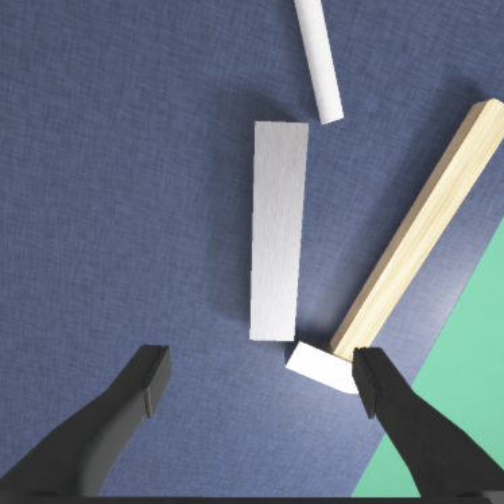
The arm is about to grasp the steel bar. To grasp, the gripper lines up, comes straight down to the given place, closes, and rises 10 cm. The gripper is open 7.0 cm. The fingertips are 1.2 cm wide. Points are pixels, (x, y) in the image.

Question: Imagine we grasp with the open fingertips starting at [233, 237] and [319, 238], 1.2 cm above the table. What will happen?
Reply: It's held firmly, and lifts cleanly.
